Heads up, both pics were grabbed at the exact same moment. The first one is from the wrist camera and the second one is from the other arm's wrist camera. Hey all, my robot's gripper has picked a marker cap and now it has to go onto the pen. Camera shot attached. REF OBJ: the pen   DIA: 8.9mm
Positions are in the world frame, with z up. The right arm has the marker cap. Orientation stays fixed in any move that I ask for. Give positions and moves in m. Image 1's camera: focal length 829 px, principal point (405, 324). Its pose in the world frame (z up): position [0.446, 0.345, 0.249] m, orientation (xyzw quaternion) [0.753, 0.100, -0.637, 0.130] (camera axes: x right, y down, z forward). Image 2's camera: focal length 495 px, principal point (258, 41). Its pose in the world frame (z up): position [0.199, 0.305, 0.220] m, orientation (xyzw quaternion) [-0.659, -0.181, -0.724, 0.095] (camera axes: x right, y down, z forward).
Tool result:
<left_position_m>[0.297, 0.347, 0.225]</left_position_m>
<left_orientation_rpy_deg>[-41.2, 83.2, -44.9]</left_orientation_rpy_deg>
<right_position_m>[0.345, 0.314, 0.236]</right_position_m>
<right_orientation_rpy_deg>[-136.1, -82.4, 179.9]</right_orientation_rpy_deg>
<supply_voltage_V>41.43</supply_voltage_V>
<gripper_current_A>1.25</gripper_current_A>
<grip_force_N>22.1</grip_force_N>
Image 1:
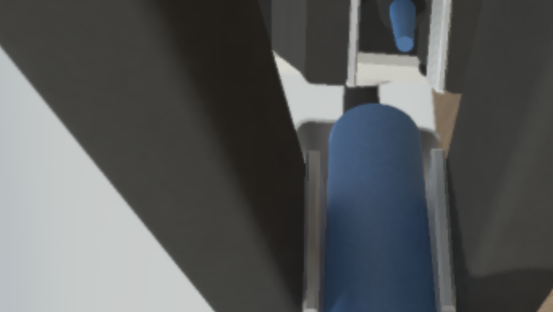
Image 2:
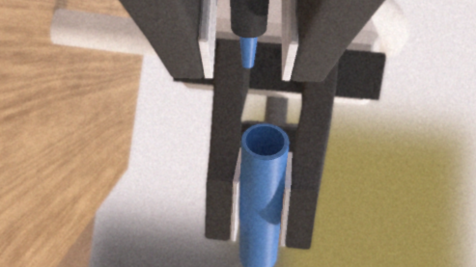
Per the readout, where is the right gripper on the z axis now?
0.236

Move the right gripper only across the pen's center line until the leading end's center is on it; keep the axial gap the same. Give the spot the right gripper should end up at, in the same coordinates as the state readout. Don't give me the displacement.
[0.346, 0.314, 0.231]

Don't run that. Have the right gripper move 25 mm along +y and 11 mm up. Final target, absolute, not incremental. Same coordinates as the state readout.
[0.345, 0.339, 0.247]
